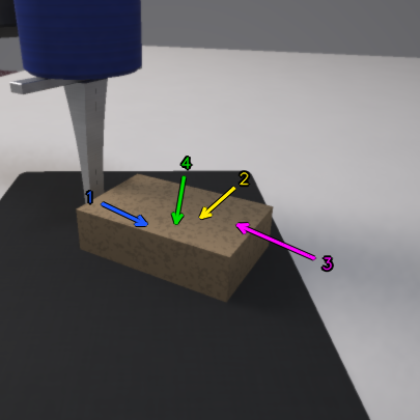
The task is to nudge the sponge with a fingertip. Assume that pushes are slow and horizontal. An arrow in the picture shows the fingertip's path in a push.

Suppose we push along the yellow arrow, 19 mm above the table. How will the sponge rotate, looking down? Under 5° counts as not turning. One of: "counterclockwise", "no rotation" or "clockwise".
clockwise
